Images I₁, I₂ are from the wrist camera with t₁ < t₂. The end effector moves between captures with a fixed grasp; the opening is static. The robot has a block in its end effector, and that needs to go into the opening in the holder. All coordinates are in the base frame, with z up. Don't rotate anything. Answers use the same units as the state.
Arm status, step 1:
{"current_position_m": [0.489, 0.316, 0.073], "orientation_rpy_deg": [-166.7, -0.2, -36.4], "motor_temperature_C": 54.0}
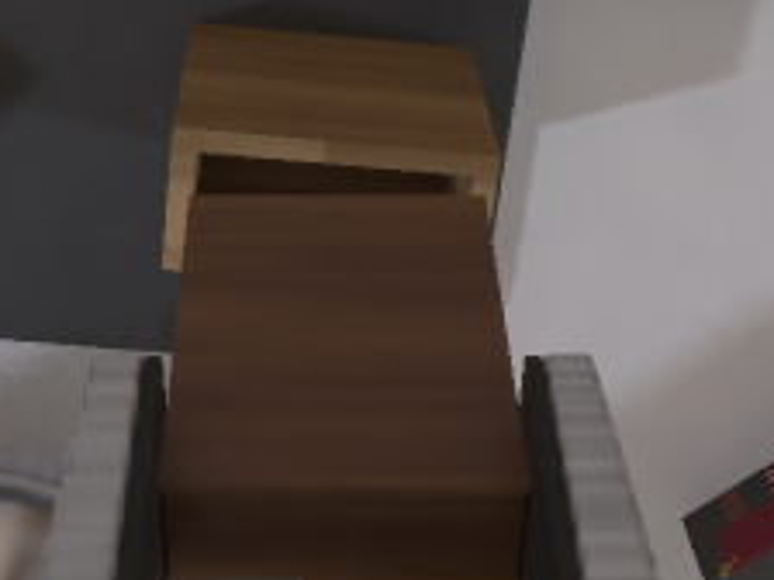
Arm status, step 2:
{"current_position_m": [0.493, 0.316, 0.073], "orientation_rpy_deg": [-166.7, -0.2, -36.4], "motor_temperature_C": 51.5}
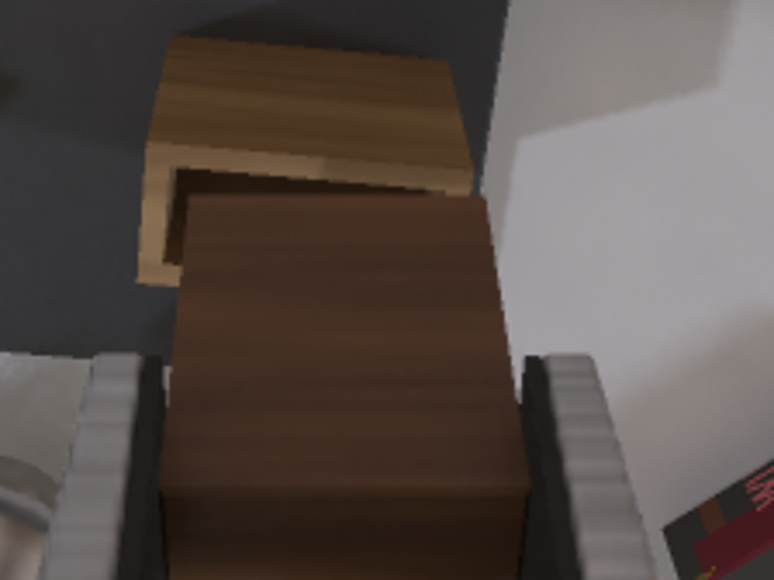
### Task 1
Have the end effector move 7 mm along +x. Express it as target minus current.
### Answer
[0.007, 0.000, 0.000]
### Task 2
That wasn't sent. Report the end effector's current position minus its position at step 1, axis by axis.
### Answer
[0.004, 0.000, 0.000]
